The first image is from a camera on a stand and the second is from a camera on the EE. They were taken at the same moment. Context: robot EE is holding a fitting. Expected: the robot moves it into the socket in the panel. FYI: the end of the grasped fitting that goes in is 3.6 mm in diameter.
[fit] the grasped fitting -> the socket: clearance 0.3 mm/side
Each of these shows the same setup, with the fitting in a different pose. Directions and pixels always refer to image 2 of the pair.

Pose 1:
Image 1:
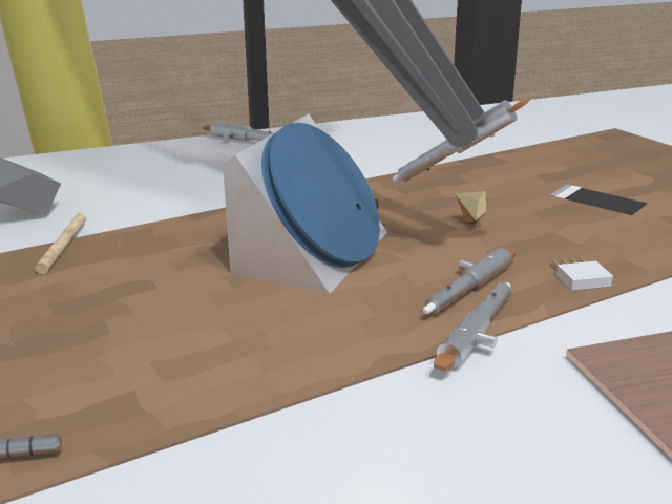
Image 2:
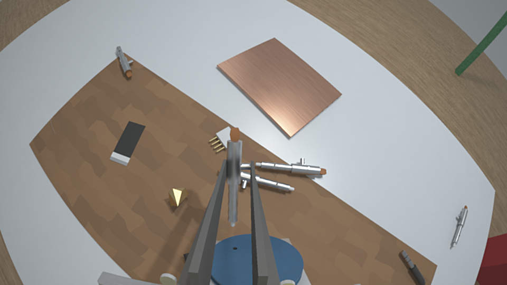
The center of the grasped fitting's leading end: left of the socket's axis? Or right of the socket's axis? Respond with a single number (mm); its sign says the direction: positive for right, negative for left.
-2.4
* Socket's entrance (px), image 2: (235, 248)

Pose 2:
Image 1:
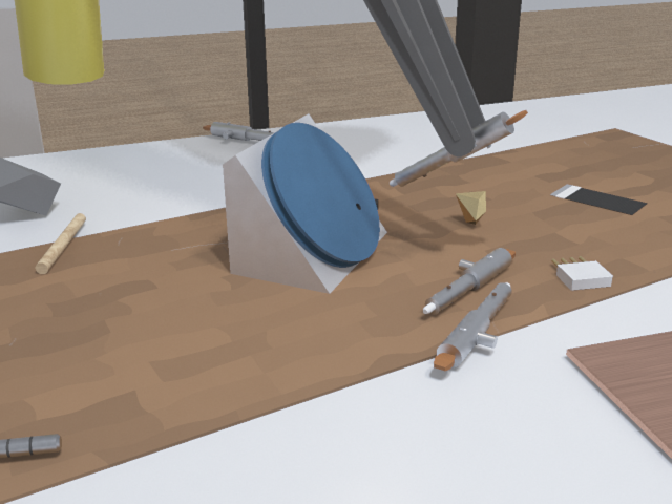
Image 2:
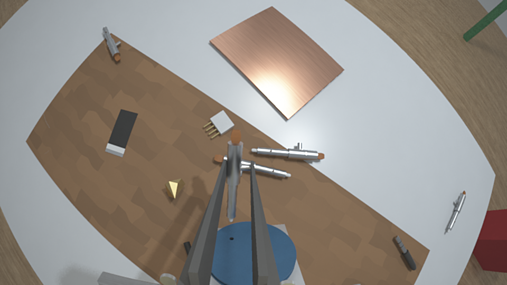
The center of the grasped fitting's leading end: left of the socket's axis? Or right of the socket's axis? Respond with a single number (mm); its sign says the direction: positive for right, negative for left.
-0.1
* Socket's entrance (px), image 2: (231, 238)

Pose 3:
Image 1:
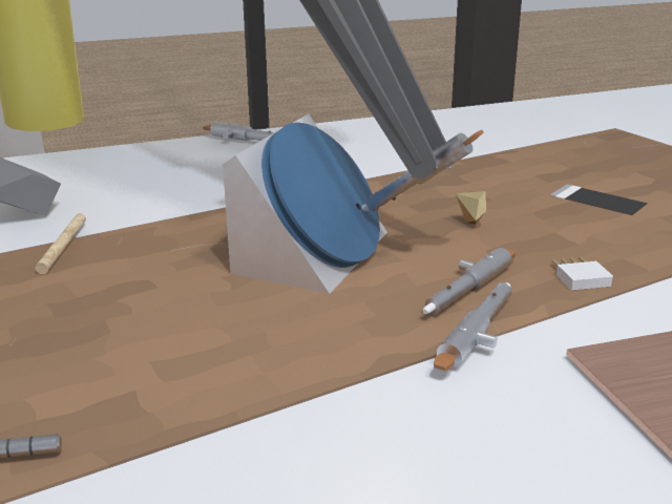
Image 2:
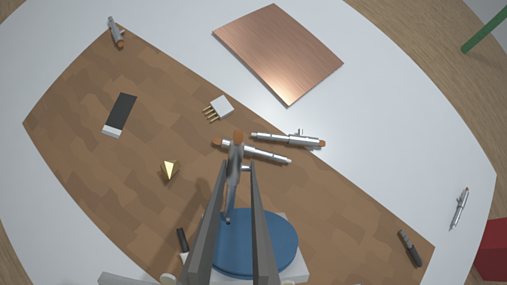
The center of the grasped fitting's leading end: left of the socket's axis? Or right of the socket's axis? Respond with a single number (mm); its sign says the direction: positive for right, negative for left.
-0.4
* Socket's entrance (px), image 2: (228, 223)

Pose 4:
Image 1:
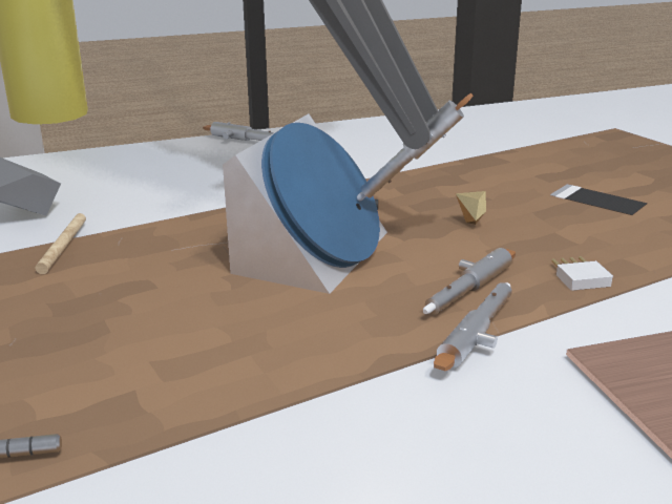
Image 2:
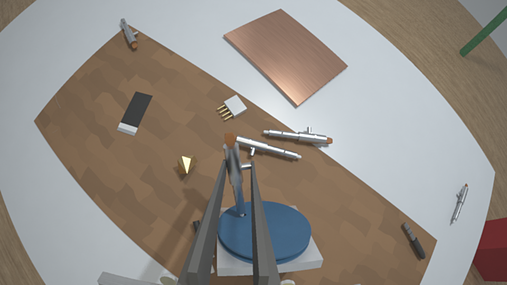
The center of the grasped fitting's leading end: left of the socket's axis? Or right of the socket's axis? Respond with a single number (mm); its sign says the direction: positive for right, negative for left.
-1.8
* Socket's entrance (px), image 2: (244, 214)

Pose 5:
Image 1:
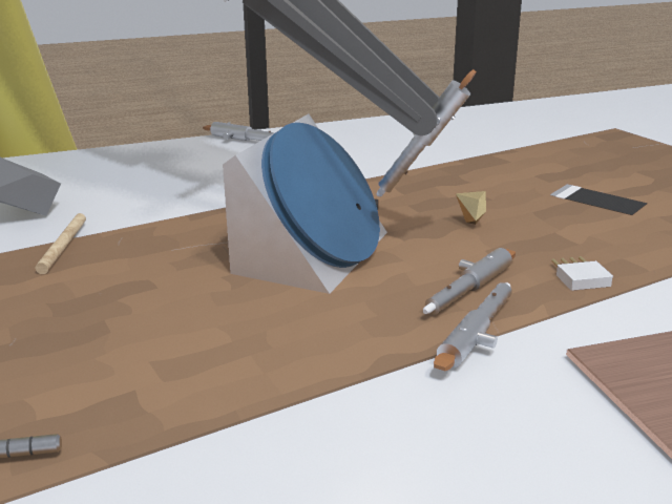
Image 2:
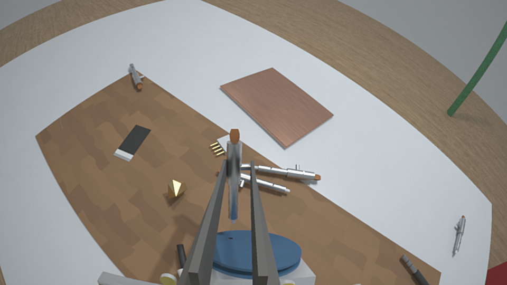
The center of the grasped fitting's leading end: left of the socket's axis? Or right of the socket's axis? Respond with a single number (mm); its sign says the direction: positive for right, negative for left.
1.1
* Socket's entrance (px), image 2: (230, 238)

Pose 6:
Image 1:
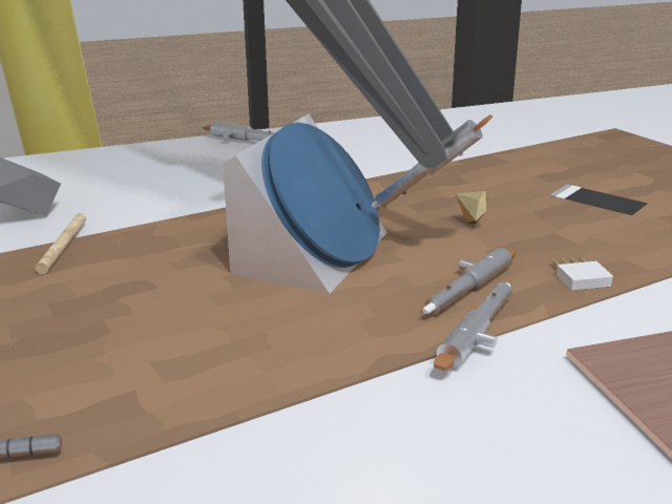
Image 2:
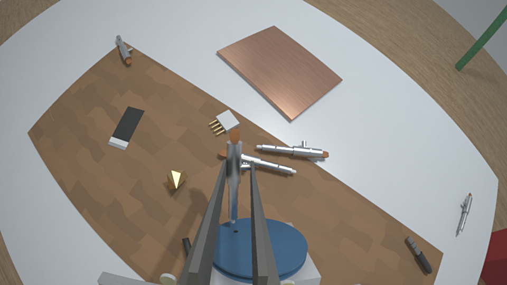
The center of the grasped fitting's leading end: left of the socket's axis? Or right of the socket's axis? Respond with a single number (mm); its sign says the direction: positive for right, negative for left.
-2.4
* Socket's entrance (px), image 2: (235, 231)
